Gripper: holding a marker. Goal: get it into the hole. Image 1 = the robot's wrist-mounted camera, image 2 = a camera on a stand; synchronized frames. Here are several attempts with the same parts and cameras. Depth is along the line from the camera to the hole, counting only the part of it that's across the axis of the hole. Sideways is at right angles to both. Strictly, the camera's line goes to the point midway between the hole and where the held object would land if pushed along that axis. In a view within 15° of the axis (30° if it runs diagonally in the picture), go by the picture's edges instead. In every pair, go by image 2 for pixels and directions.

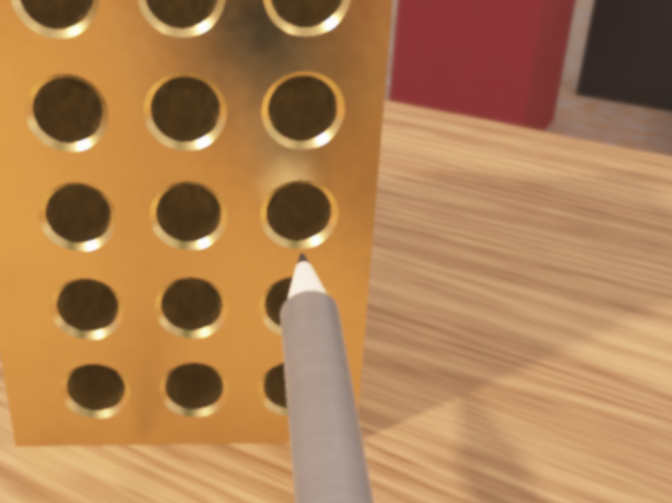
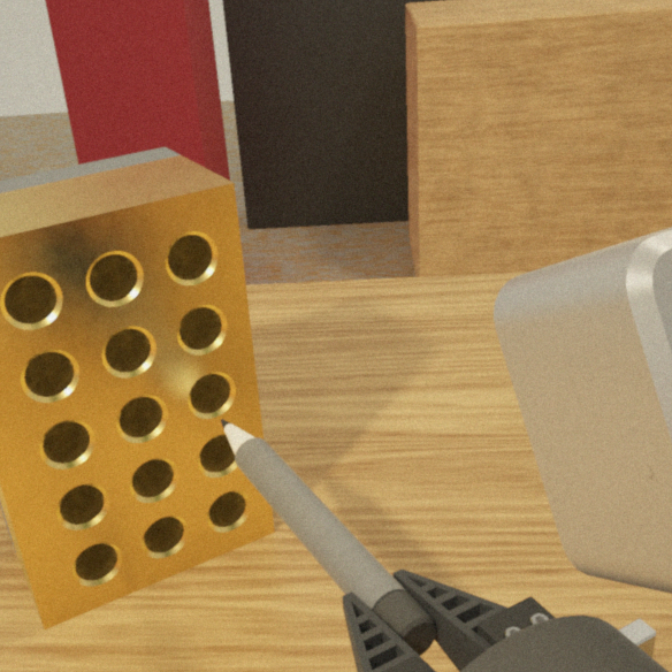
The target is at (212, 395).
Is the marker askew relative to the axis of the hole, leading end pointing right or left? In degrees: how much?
Right, 0.5 deg
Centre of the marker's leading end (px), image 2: (222, 420)

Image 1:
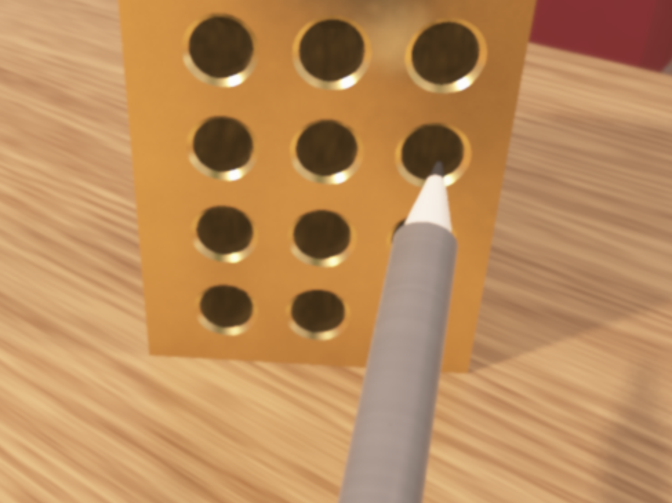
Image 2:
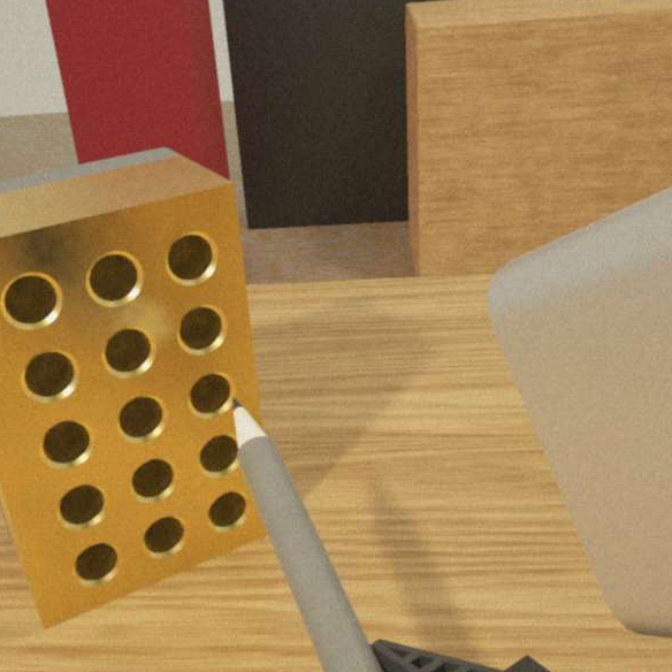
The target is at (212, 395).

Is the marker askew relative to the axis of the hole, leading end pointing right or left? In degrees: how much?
Right, 13.9 deg
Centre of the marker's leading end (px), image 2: (234, 399)
